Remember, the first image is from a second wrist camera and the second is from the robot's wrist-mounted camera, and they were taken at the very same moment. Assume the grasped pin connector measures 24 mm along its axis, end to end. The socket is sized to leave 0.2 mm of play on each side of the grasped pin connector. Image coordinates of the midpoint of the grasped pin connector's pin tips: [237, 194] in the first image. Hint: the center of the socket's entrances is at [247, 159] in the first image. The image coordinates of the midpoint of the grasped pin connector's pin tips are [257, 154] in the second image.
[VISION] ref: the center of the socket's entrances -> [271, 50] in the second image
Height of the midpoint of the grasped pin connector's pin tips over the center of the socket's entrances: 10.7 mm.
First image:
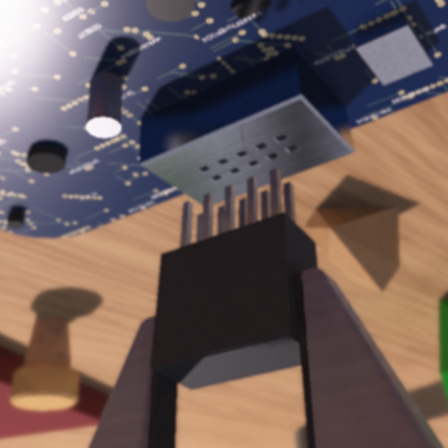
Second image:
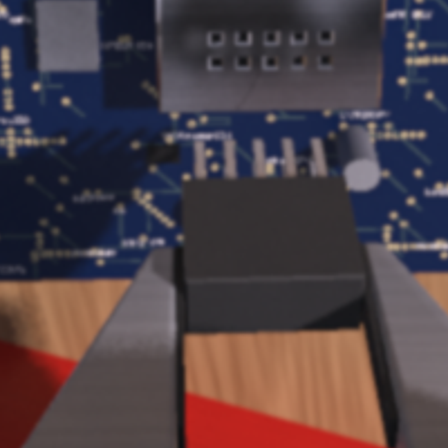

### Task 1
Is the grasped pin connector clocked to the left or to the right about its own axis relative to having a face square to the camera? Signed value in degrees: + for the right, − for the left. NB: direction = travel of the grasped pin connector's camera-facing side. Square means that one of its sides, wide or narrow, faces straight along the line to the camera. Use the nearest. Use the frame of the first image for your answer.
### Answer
-33

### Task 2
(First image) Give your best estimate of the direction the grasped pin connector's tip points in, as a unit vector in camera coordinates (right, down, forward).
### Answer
[0.02, -0.74, 0.67]

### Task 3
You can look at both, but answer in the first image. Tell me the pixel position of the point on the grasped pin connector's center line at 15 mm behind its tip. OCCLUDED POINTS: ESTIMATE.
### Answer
[236, 295]

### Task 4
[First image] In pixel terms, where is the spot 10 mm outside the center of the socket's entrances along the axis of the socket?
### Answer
[253, 216]

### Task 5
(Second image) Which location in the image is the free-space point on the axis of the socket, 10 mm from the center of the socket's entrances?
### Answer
[277, 90]

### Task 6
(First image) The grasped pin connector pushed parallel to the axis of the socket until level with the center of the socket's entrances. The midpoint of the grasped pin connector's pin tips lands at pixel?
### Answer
[231, 130]

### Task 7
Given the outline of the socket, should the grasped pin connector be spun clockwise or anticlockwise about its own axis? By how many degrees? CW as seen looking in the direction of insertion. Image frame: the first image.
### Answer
0 deg

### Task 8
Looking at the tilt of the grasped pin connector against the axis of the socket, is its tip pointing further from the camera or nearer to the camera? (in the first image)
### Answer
Further

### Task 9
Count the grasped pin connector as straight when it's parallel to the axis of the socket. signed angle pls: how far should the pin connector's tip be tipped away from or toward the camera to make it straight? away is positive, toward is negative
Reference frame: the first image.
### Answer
-6°

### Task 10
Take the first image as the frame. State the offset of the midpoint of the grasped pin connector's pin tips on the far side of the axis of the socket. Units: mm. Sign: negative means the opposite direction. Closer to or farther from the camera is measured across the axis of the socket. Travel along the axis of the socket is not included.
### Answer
-8.4

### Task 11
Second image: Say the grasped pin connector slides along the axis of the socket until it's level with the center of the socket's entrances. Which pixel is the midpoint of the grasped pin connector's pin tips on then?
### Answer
[251, 107]

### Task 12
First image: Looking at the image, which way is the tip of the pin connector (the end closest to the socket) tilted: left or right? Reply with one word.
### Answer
right

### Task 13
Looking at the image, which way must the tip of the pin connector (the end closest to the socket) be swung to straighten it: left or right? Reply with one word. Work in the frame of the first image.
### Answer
left

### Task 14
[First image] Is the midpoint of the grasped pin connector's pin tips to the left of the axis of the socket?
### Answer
Yes
